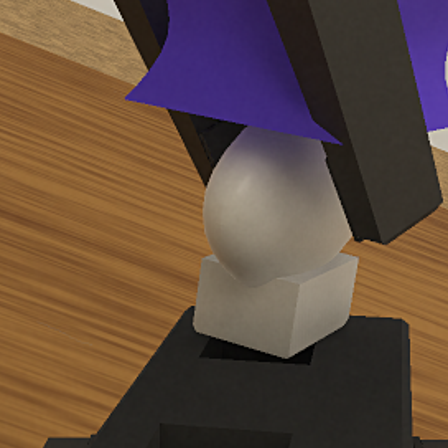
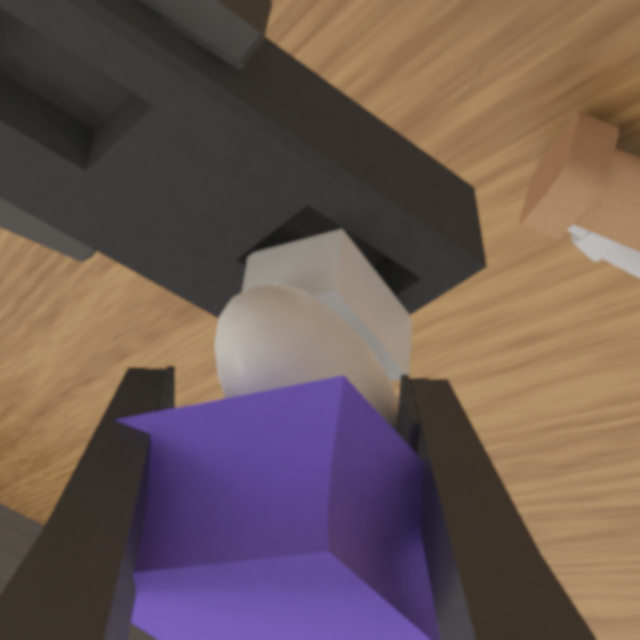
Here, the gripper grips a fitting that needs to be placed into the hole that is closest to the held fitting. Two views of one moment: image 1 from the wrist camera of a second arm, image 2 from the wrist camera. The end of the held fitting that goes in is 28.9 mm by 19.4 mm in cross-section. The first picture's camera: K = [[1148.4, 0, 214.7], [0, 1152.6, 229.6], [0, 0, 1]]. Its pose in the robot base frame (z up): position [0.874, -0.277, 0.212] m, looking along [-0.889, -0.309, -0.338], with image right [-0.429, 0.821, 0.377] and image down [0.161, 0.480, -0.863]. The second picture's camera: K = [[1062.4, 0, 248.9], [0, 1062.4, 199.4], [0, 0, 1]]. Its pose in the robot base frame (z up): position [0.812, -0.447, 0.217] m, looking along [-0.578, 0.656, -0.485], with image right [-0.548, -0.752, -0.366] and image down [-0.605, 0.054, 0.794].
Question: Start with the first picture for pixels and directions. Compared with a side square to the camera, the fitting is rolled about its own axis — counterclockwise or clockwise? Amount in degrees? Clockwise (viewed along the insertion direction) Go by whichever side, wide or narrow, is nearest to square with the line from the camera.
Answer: Clockwise, 22°
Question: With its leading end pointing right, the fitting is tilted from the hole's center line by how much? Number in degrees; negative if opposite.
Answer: -7
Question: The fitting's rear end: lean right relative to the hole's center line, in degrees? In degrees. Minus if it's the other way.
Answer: 7
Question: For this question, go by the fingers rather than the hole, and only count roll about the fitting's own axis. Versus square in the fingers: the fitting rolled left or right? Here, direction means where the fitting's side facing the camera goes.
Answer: Right
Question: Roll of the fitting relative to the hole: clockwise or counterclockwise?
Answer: Clockwise
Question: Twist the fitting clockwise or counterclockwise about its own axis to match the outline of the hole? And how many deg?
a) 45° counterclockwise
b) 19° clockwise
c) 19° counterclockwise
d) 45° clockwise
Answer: c
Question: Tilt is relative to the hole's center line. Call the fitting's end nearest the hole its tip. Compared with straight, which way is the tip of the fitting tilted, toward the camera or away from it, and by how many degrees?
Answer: Away from the camera, 2°
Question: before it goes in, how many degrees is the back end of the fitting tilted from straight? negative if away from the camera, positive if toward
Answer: +2°
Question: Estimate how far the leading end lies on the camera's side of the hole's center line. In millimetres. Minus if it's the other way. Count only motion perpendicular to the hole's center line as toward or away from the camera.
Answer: -2
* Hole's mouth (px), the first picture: x=263, y=338
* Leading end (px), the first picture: x=272, y=328
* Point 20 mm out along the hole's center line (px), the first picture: x=266, y=234
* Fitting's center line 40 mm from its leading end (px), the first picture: x=304, y=120
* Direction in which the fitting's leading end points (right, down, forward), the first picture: [-0.14, 0.96, 0.23]
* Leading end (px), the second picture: x=332, y=283
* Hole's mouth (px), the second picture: x=329, y=269
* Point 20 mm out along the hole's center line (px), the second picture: x=331, y=355
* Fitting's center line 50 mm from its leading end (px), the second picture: x=306, y=538
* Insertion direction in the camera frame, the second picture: [0.04, -0.71, 0.71]
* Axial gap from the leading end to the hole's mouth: 1 mm
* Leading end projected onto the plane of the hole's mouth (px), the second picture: x=332, y=277
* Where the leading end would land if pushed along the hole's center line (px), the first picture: x=272, y=336
